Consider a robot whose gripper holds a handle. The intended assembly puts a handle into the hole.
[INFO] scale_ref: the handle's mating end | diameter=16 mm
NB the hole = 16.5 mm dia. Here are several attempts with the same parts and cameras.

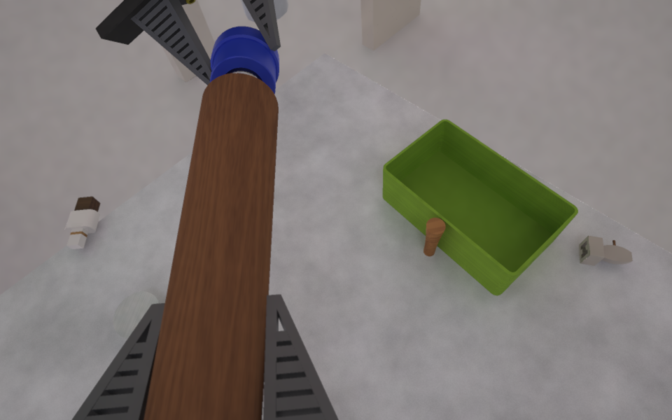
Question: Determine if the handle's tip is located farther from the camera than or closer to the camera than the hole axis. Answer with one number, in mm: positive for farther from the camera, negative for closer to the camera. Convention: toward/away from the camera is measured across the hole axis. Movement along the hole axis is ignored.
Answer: 0.0

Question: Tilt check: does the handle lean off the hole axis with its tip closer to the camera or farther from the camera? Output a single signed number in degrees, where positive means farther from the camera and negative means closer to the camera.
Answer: 0

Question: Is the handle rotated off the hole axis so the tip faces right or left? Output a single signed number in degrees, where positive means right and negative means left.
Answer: 0

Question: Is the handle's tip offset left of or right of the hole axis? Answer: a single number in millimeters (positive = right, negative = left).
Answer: 0.0

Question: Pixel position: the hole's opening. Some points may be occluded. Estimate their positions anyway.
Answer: (243, 87)

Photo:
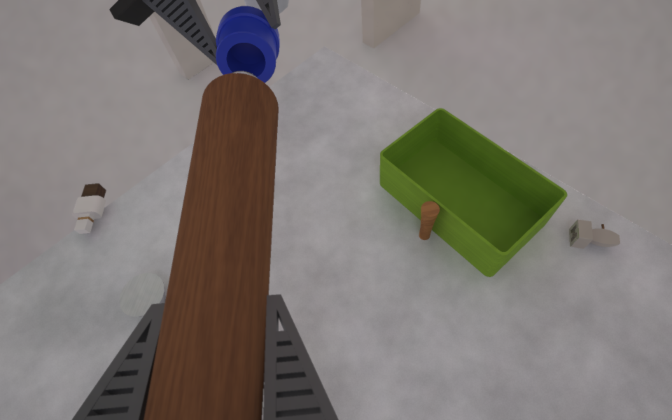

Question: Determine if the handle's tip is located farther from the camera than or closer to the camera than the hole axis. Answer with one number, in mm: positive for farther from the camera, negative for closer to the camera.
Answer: 0.2

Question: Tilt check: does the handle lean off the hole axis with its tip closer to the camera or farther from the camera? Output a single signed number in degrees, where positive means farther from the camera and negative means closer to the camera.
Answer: 0

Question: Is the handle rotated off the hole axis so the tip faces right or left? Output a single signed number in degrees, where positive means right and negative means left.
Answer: 0

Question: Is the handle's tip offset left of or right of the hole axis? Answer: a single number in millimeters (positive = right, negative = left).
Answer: 0.1

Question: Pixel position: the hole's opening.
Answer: (246, 61)
